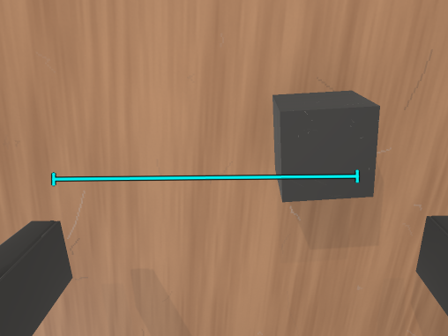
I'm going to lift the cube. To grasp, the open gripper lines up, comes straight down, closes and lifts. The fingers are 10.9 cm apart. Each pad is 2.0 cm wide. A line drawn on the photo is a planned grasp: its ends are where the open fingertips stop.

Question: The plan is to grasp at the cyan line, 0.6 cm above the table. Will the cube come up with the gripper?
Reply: No
